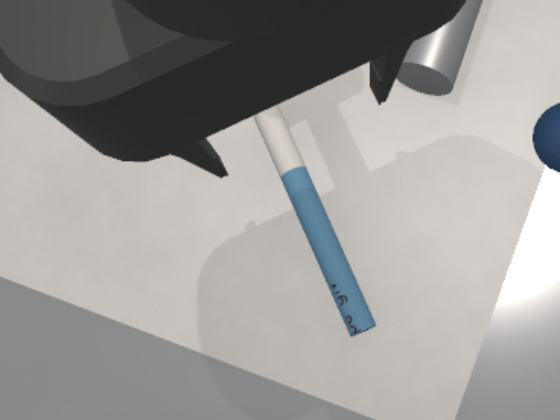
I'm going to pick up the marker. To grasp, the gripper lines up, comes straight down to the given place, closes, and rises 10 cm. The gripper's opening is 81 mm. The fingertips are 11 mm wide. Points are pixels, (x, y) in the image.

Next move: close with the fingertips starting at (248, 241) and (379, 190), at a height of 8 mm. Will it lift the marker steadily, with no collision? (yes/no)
yes
